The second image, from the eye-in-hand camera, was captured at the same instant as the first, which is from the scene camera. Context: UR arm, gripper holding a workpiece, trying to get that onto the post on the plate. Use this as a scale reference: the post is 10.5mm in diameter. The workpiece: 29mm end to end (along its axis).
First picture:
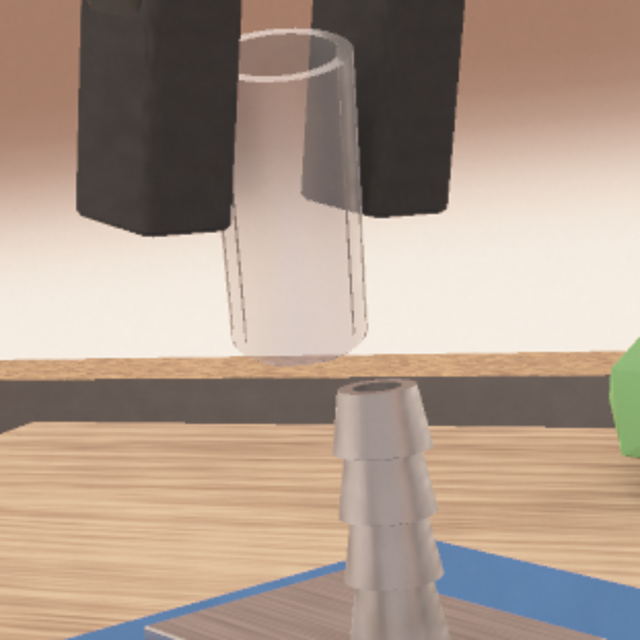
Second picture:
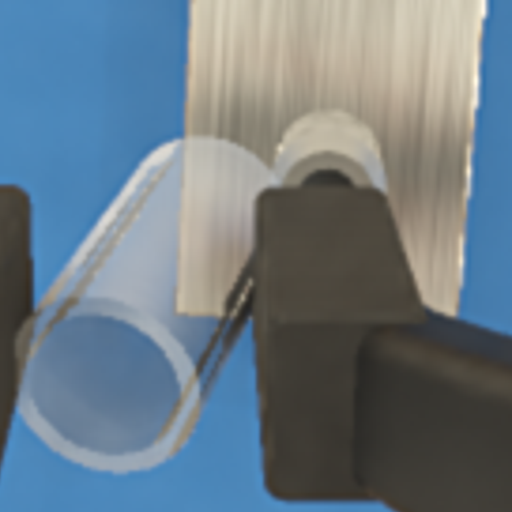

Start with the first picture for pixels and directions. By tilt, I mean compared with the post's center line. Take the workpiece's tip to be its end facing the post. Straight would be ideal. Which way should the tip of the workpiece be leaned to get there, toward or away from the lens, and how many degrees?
Toward the lens, 19°
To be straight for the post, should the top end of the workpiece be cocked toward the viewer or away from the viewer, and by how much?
Away from the viewer, 19°
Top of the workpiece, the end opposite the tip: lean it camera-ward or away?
Away
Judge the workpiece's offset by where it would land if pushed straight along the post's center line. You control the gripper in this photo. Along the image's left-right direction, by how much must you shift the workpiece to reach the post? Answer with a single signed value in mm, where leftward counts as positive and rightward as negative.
-7.3 mm
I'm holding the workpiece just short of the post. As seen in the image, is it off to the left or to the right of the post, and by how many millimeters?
To the left, 7.3 mm
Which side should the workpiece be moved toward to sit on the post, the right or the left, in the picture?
right
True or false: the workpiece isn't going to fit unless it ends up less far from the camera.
False
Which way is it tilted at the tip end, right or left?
left
